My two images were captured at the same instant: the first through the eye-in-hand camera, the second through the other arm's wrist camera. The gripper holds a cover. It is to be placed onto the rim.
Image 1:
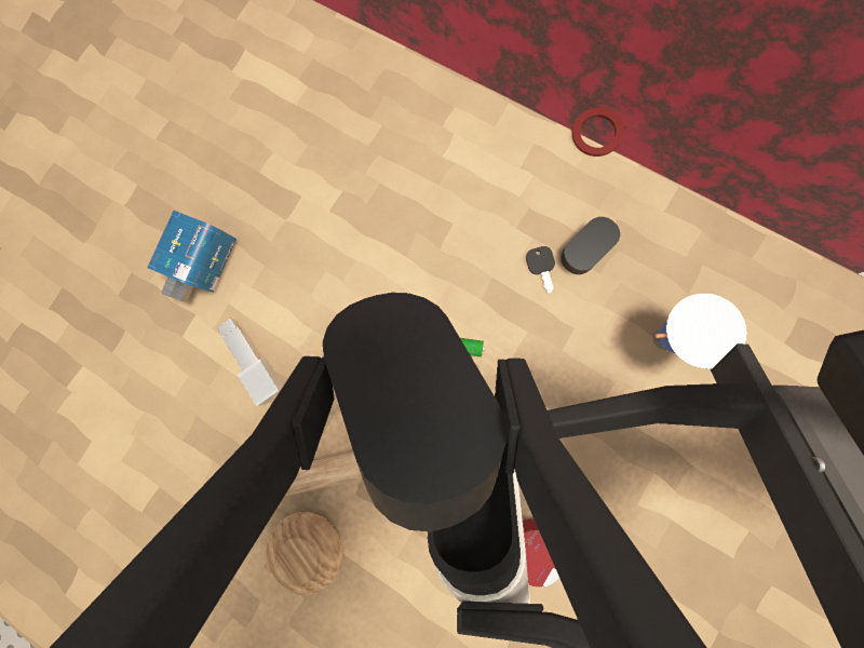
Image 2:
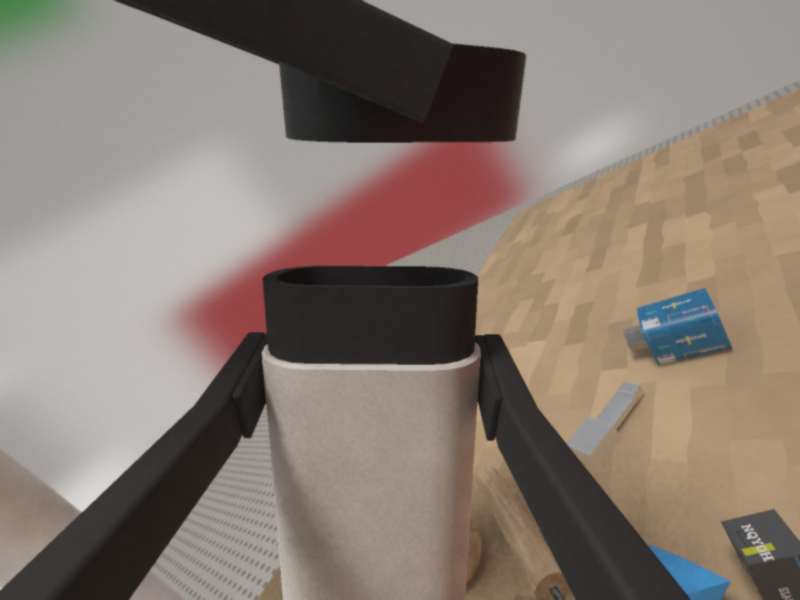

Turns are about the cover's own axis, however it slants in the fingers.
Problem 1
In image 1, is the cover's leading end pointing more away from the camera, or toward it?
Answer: Away
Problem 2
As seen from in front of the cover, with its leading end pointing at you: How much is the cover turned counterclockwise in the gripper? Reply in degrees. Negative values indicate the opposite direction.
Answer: -24
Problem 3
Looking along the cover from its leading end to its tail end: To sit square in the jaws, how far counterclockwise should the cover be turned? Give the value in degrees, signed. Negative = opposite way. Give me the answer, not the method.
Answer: +24
